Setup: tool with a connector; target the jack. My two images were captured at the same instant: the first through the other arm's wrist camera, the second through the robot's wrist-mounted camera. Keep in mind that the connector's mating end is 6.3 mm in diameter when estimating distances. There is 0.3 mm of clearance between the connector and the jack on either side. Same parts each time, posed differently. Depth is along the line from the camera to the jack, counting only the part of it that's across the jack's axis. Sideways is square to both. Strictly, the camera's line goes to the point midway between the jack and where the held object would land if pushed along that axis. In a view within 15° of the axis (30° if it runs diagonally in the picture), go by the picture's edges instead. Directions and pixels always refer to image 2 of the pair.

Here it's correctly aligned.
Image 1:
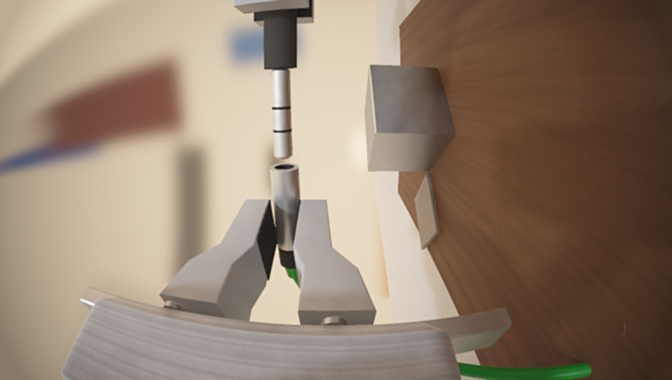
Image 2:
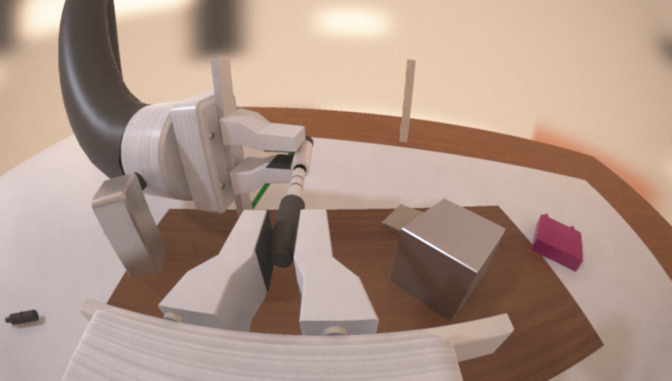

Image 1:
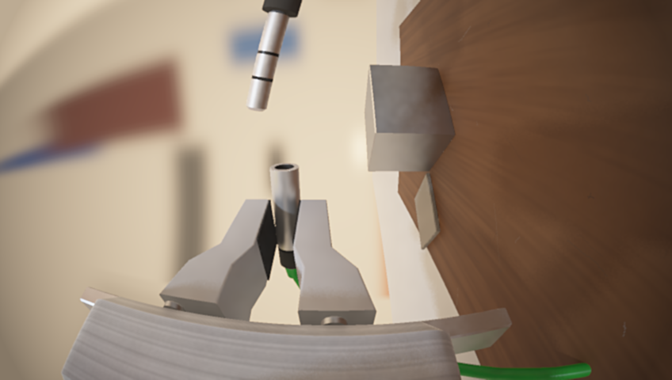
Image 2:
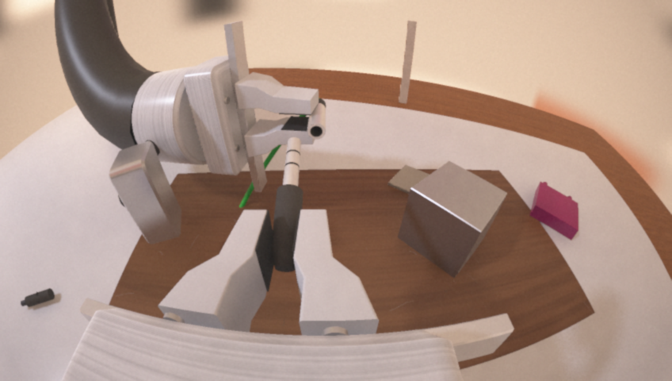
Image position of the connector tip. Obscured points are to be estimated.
(294, 140)
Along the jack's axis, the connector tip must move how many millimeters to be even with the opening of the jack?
20.7 mm

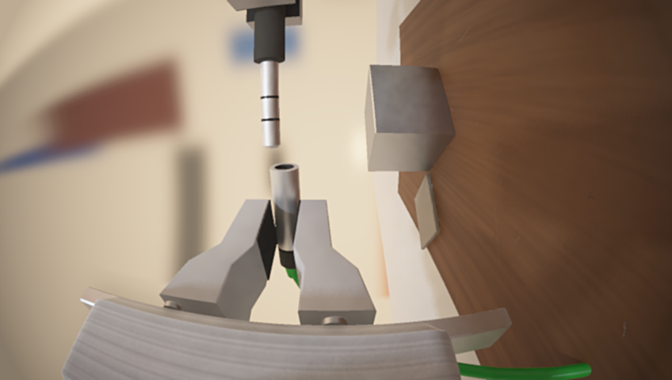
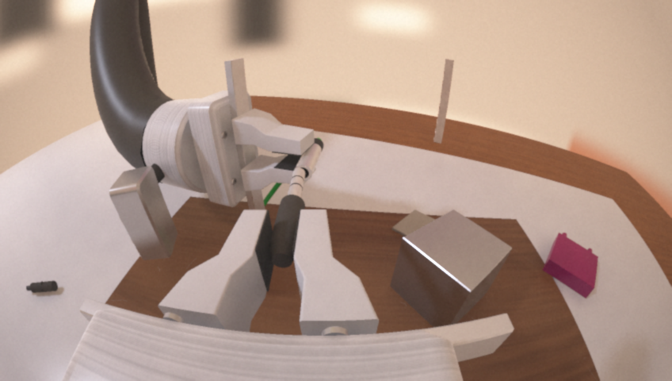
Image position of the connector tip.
(299, 172)
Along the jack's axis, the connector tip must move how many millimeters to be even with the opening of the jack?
6.9 mm
